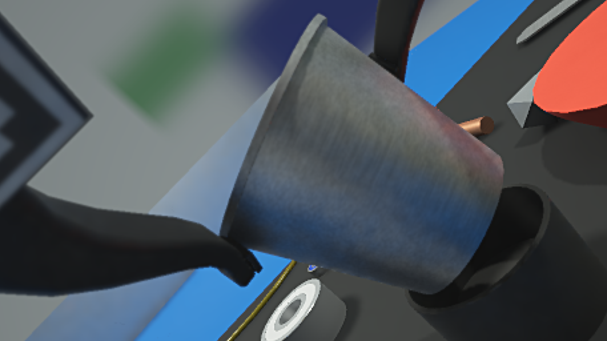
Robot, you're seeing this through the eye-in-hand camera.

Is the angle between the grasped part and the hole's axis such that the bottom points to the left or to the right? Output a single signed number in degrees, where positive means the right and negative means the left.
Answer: 21

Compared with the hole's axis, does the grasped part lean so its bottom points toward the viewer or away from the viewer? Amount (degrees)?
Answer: 5° toward

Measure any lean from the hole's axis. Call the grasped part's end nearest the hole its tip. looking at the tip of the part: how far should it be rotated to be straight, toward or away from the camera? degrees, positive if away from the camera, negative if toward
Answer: +5°

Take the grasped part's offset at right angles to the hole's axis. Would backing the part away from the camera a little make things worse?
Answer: No

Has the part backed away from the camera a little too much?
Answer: No

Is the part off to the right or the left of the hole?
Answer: It's off to the right.
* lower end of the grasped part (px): (455, 223)
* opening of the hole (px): (469, 244)
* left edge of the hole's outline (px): (409, 295)
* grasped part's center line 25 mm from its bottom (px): (379, 187)
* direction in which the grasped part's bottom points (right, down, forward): [0.90, 0.41, 0.14]
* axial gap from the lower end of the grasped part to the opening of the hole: 9.6 mm
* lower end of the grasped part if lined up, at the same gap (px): (449, 223)
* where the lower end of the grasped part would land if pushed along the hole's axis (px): (475, 244)
